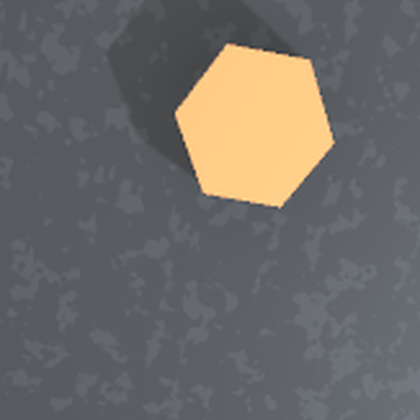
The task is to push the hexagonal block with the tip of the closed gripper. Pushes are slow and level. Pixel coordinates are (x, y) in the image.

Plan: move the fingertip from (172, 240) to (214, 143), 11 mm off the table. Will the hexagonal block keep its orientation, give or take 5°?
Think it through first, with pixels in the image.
In the image, it goes mostly up.
The center of mass is at (253, 126).
The push's line passes left of the center of mass.
Pushing up, left of the center of mass, turns it clockwise.
Answer: No.
